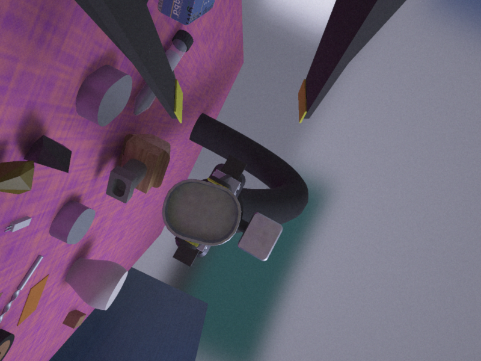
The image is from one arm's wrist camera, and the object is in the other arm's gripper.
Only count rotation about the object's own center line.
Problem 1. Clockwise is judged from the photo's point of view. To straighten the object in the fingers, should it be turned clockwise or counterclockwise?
Clockwise
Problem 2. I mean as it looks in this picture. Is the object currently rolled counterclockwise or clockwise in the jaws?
Counterclockwise
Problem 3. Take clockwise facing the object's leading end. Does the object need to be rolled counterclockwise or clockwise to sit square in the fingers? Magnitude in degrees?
Clockwise, 13 degrees
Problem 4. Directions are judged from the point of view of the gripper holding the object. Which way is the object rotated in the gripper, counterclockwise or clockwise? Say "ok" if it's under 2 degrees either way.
Clockwise
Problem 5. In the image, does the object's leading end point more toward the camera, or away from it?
Toward
